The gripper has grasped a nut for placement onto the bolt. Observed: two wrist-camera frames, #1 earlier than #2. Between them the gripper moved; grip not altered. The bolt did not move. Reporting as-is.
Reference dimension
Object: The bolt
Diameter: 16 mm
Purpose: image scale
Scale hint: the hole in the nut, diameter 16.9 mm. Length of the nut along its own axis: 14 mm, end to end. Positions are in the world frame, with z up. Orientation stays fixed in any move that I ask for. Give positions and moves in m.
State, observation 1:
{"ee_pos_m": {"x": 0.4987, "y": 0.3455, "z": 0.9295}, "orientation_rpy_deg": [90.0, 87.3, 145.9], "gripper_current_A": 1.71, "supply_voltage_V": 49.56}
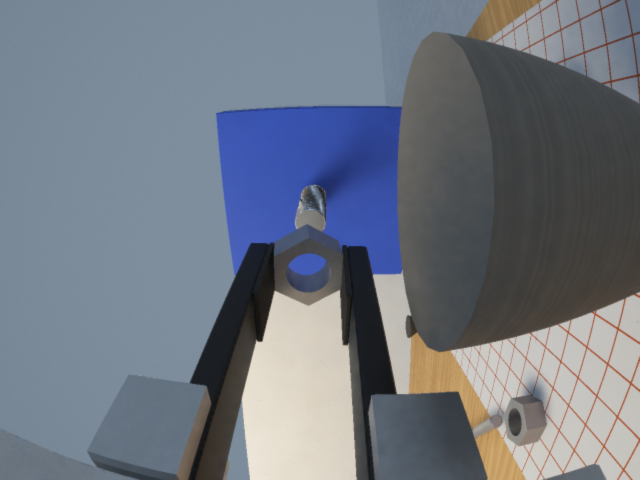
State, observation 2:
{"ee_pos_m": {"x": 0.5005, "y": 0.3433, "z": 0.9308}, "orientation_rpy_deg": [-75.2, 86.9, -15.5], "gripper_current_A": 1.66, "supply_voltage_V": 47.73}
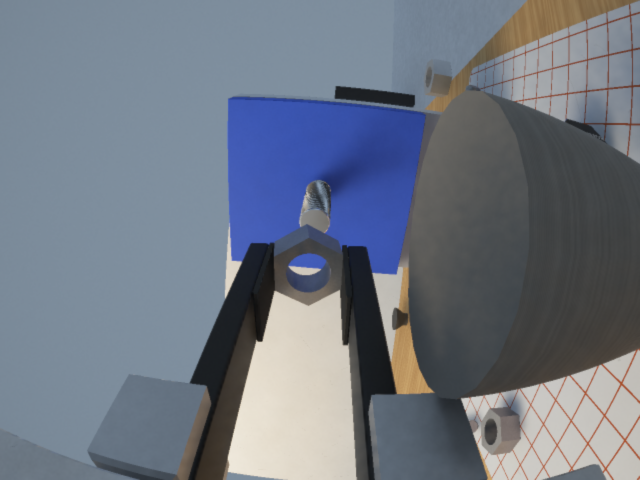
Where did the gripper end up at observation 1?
{"x": 0.4987, "y": 0.3455, "z": 0.9295}
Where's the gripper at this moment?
{"x": 0.5005, "y": 0.3433, "z": 0.9308}
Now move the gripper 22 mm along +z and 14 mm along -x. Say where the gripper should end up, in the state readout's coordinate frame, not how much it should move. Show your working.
Now at {"x": 0.5005, "y": 0.3433, "z": 0.9308}
Move by {"x": -0.0140, "y": 0.0000, "z": 0.0220}
x: 0.5005 - 0.0140 = 0.4865
y: 0.3433 + 0.0000 = 0.3433
z: 0.9308 + 0.0220 = 0.9528
=> {"x": 0.4865, "y": 0.3433, "z": 0.9528}
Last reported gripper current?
1.66 A
